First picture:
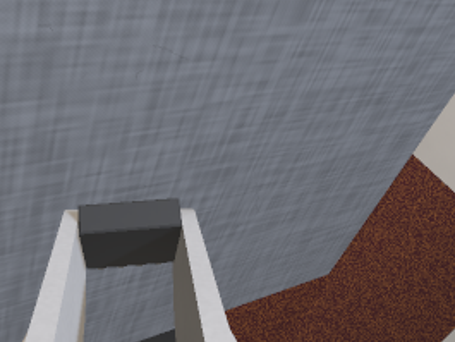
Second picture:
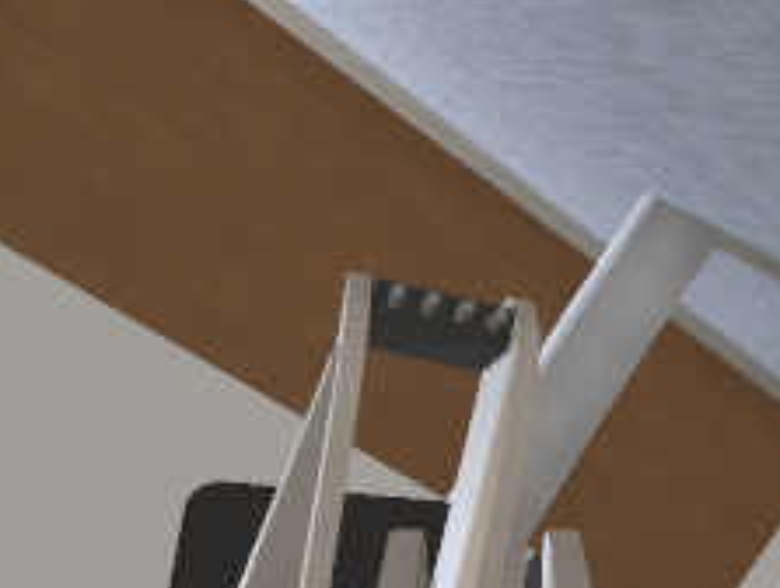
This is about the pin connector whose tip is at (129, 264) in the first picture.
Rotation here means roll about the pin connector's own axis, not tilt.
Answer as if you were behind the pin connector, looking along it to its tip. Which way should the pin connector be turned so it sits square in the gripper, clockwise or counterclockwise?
clockwise
